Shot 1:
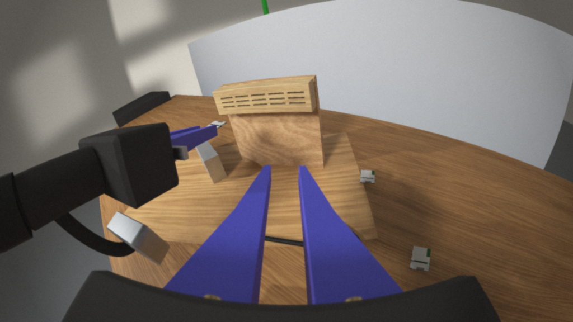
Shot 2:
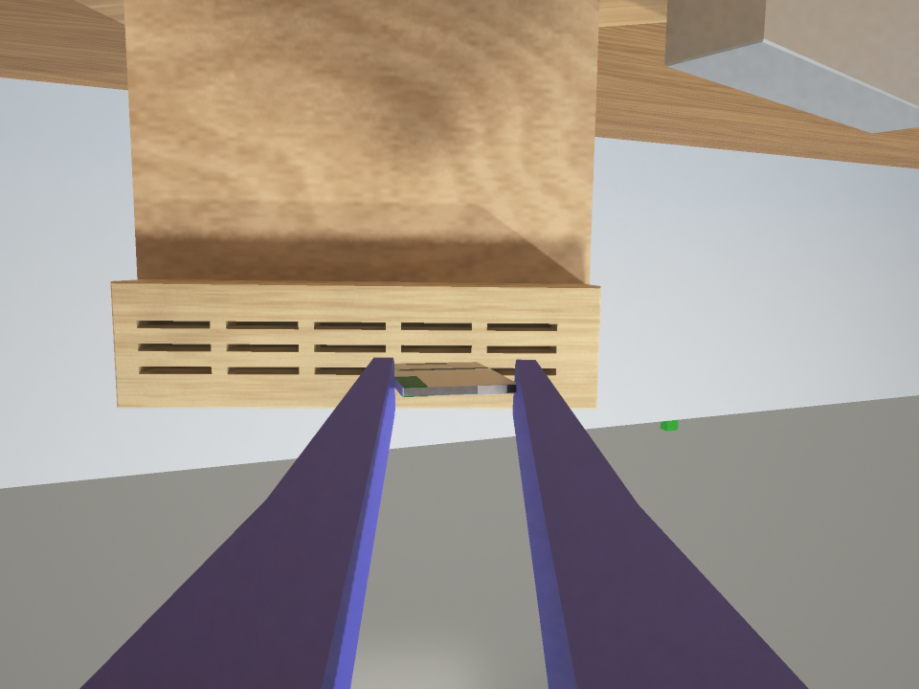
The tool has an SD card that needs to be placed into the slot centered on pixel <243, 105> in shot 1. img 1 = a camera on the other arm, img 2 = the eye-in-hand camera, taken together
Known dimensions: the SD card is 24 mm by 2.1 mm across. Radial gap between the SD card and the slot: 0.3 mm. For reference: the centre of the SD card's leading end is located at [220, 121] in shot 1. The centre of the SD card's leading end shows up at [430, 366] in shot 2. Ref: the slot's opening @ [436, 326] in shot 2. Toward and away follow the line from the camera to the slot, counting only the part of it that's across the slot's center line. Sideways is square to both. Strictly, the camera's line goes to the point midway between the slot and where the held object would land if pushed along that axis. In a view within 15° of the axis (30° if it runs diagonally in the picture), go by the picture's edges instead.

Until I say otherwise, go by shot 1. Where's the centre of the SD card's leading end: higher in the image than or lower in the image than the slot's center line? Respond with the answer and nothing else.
Higher
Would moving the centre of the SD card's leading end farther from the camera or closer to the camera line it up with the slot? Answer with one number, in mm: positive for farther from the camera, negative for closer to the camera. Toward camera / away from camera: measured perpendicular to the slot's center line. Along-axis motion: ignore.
3
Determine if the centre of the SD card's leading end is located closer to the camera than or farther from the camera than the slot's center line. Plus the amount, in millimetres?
Closer, 3 mm
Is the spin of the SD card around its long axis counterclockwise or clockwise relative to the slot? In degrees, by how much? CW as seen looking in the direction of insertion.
Clockwise, 0.3 deg
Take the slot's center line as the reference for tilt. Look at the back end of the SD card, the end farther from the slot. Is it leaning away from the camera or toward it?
Away
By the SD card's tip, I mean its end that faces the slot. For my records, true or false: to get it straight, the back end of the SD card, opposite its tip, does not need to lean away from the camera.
True
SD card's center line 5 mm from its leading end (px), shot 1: [218, 123]
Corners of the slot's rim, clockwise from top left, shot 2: [400, 322], [472, 323], [471, 330], [400, 330]
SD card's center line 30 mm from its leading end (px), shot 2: [459, 388]
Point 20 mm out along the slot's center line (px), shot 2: [436, 332]
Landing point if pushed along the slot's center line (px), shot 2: [430, 337]
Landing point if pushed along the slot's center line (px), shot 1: [244, 103]
